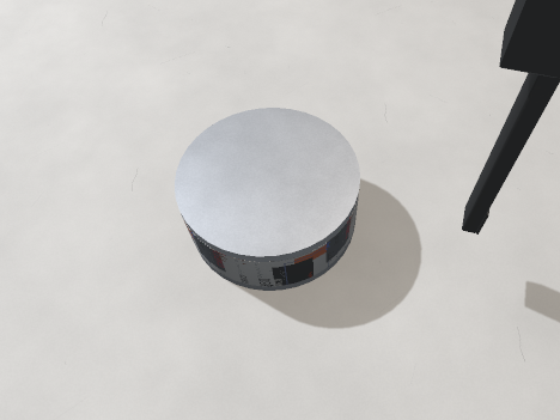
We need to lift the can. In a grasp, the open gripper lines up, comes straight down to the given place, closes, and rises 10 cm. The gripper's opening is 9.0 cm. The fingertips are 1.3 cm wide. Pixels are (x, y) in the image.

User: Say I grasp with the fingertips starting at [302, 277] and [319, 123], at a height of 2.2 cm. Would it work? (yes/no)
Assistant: yes
